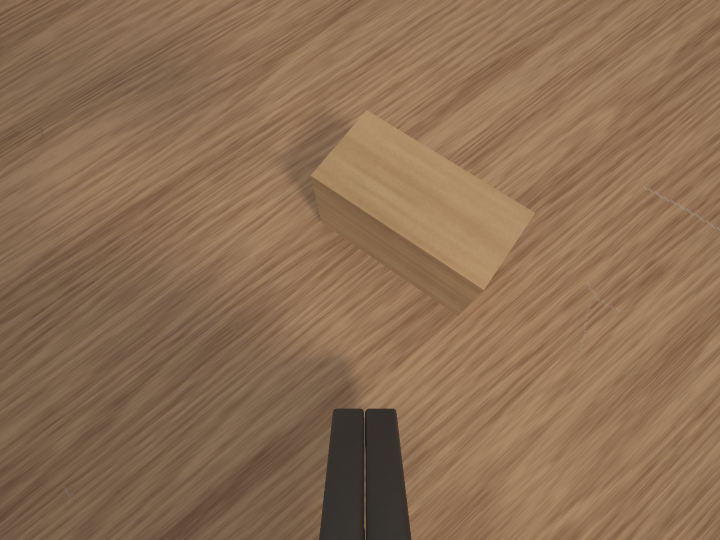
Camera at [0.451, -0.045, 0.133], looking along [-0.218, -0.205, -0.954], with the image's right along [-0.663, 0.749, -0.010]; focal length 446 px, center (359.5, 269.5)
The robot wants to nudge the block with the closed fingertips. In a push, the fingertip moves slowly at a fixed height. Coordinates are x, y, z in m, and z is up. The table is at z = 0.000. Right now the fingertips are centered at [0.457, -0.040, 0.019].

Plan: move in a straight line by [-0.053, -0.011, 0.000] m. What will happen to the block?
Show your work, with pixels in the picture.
The push goes from [364, 446] to [461, 259].
In the picture, it goes mostly up.
The center of mass is at [414, 218]. Projected to the push's height, it's at [416, 213].
The push's line passes right of the center of mass.
Pushing up, right of the center of mass, turns it counterclockwise.
Answer: It slides, and turns counterclockwise by about 30° (seen from above).
